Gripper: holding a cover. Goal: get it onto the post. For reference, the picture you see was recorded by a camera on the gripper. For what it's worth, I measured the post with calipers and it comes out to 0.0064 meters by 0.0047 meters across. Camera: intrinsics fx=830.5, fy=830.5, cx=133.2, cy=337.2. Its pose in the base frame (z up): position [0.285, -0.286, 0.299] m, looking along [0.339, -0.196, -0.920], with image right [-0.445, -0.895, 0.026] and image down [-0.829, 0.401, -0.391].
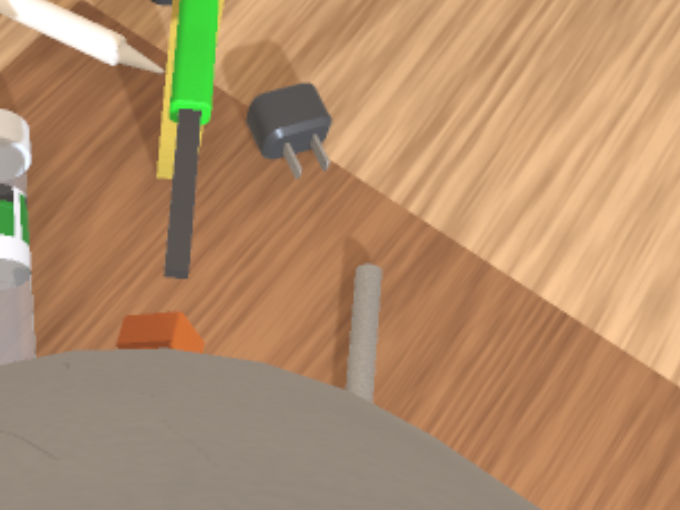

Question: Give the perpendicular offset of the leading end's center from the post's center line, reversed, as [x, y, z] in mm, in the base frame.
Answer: [-0.9, -1.5, 0.6]
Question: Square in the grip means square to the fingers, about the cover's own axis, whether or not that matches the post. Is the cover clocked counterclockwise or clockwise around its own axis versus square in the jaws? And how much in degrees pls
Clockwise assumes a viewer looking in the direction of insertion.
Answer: Counterclockwise, 30.0 degrees
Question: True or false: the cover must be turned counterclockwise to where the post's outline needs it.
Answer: False
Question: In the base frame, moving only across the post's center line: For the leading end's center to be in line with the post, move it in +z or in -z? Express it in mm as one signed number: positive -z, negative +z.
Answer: -0.6
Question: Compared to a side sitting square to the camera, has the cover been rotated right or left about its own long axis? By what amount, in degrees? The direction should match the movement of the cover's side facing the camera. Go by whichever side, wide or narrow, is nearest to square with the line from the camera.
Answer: Left, 33.4 degrees
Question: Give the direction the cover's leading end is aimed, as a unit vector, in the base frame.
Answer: [0.76, -0.64, -0.12]
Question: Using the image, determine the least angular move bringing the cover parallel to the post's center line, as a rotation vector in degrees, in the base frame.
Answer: [-4, -6, 8]
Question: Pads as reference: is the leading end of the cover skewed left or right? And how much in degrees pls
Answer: Unclear from this view: probably between 5.0 degrees right and 34.0 degrees right. I'd look again from closer, or from another side.
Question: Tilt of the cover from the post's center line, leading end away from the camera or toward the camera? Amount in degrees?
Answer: Away, 7.1 degrees
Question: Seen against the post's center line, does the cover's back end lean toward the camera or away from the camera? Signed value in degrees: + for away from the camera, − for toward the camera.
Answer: -7.1
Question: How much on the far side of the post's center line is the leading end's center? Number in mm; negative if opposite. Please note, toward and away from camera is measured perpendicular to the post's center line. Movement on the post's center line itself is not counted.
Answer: 0.5
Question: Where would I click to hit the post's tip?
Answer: (176, 274)
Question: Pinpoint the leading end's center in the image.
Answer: (164, 329)
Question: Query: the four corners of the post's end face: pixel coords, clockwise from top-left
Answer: (164, 268), (189, 271), (187, 279), (163, 277)
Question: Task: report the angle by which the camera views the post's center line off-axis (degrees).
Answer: 62.3 degrees
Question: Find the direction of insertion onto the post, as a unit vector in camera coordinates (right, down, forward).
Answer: [0.09, -0.92, 0.39]
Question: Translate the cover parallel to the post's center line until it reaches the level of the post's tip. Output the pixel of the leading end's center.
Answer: (169, 274)
